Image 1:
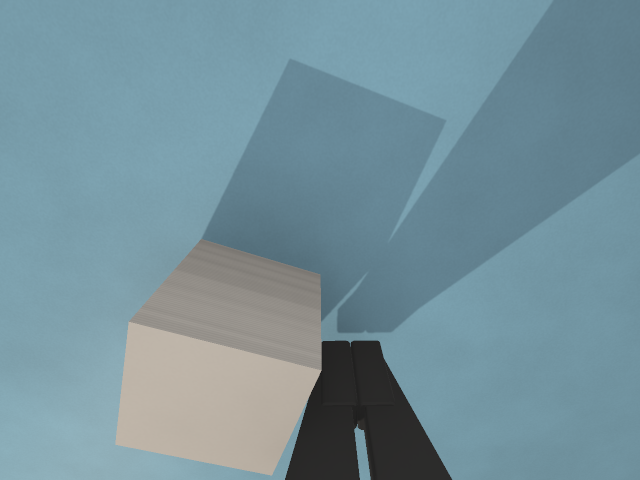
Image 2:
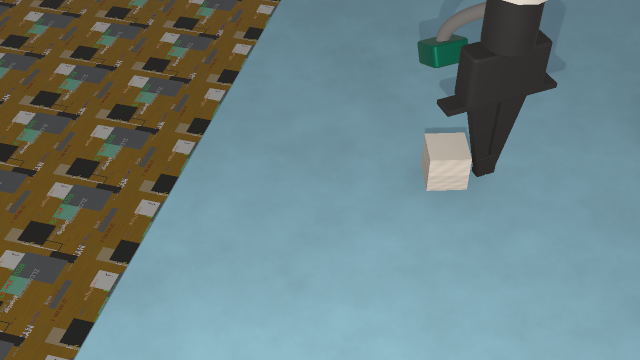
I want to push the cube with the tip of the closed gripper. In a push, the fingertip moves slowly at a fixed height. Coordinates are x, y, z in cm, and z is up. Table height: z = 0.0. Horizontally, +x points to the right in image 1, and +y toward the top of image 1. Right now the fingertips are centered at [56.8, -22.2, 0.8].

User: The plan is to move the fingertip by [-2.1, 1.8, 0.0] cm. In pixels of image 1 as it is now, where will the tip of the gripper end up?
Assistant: [289, 312]

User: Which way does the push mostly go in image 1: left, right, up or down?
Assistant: left

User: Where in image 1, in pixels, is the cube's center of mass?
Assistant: [233, 346]

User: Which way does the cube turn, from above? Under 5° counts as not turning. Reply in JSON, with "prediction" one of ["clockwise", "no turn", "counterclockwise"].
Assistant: {"prediction": "counterclockwise"}

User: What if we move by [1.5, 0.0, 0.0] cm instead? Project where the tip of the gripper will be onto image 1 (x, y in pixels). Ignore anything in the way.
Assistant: [390, 352]

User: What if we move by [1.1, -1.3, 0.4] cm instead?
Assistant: [378, 387]
